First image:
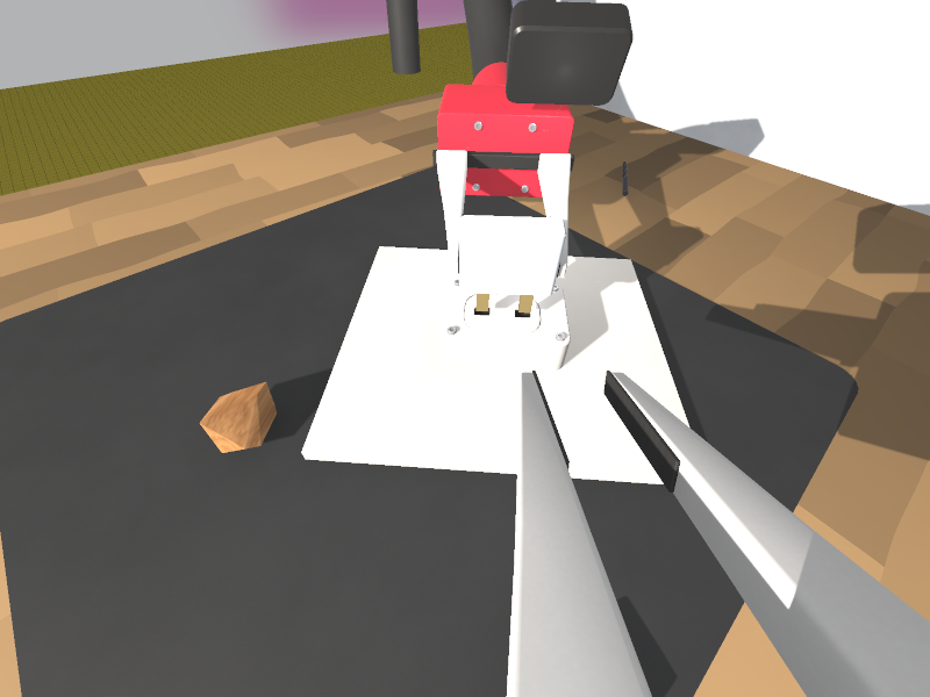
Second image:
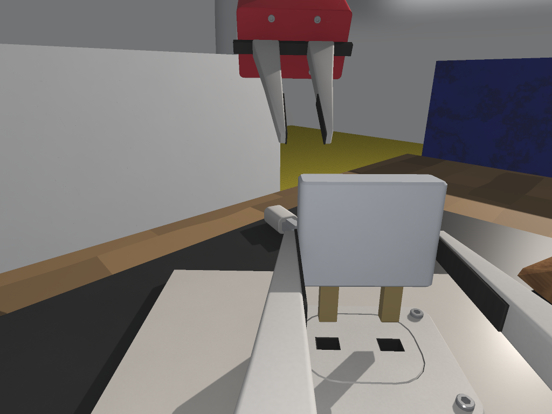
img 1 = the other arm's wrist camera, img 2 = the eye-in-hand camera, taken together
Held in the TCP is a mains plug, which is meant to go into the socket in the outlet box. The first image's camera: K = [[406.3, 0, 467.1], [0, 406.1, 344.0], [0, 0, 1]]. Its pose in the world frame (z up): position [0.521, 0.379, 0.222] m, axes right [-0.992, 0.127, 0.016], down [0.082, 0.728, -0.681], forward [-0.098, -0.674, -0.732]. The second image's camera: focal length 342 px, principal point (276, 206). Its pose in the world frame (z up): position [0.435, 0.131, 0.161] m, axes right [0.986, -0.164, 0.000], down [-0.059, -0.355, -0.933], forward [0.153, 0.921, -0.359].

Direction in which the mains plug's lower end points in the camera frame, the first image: [-0.01, 0.63, 0.78]
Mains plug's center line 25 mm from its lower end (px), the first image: (507, 273)
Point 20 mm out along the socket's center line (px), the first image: (505, 283)
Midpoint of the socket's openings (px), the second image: (358, 344)
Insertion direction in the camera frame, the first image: [-0.02, 0.68, 0.73]
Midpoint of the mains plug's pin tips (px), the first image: (503, 309)

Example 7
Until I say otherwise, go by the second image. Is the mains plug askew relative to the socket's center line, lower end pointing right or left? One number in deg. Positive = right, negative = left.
0.9
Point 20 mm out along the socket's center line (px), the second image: (364, 296)
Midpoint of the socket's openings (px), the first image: (502, 312)
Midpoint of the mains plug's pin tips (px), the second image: (357, 319)
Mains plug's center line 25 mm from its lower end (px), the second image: (363, 256)

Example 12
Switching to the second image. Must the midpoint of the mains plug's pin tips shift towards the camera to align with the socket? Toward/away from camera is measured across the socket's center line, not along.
Yes

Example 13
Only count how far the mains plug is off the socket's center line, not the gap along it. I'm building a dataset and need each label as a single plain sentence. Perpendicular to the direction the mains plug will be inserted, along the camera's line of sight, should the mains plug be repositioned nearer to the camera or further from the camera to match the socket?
It should be repositioned nearer to the camera.
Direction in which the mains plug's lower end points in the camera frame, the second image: [0.00, 0.96, 0.30]

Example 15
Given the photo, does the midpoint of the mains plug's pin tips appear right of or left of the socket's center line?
Left

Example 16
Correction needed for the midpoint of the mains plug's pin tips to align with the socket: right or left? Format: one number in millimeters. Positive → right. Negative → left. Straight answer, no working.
1
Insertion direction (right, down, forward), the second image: [0.00, 0.93, 0.36]
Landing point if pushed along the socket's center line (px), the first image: (502, 318)

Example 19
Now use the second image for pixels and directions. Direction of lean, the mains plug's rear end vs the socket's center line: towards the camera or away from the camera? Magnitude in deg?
3.8° away

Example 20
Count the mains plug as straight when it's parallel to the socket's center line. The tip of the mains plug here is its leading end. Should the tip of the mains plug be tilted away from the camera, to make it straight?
Yes

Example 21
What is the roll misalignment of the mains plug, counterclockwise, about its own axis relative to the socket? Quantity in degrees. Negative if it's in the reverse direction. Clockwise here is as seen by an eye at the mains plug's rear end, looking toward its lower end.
1.7
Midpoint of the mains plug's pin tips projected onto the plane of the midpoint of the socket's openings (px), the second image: (356, 333)
